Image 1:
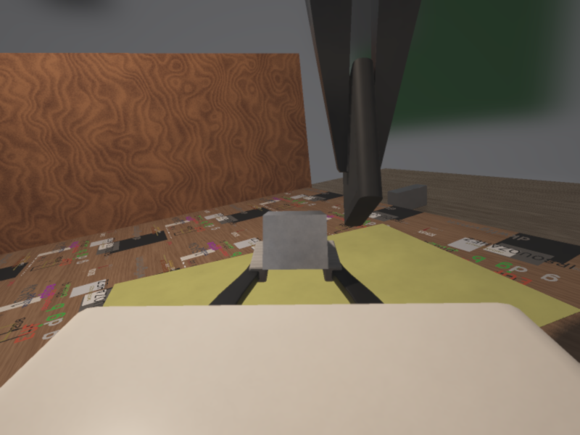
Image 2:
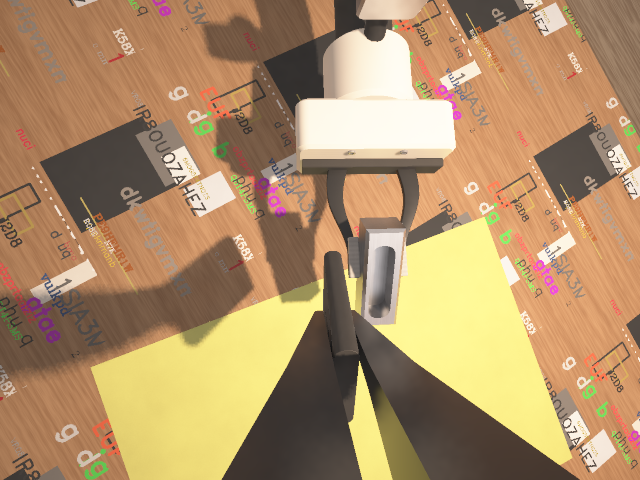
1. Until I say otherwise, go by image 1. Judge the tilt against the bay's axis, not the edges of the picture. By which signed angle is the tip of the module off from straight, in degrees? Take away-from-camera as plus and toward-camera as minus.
-7°
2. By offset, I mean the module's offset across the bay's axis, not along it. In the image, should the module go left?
Yes
